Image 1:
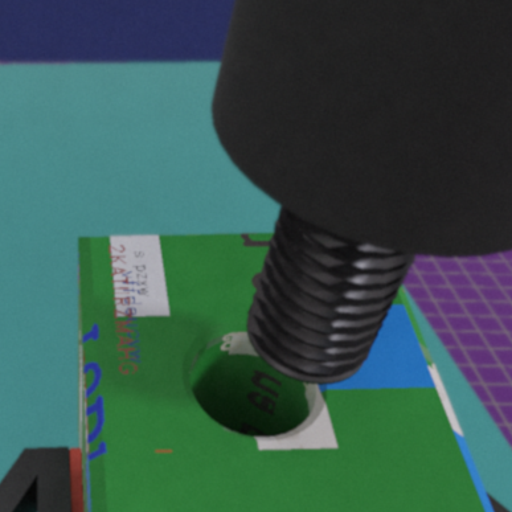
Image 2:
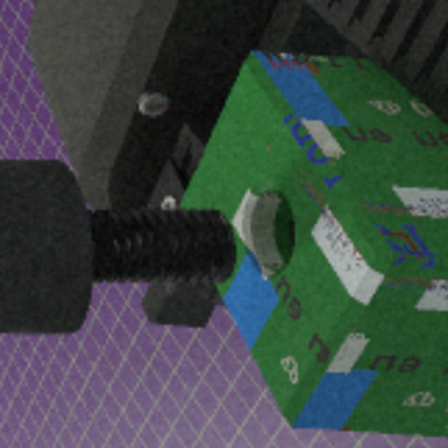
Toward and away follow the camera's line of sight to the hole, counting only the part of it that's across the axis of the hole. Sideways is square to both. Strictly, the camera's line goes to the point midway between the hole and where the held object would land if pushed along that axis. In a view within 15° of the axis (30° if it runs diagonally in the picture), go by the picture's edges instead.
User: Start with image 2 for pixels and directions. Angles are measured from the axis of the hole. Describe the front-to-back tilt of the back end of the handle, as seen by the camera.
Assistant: Leaning away from the camera
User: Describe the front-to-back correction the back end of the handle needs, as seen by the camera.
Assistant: Leaning toward the camera
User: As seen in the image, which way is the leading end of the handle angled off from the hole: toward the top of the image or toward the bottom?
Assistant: top
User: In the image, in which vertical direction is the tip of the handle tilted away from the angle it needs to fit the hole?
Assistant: Up
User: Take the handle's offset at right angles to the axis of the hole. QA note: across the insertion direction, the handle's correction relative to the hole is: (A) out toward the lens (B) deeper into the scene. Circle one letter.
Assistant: A
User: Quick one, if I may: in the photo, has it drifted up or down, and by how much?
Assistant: Down, 2 mm
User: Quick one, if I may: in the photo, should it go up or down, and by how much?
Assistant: Up, 2 mm
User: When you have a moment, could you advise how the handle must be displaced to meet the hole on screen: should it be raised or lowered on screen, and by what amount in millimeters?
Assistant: Raised, 2 mm
